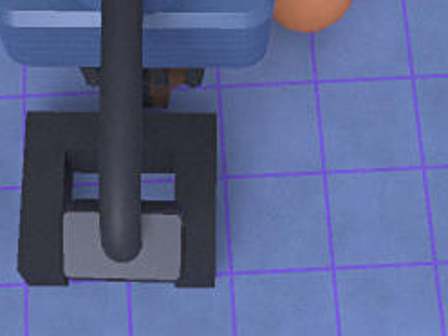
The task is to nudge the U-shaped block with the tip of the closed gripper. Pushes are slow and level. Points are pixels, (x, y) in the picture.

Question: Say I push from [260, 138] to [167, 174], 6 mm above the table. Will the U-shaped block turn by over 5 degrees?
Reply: No.

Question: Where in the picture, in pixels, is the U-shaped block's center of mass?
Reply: [121, 186]

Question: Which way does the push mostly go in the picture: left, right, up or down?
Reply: left
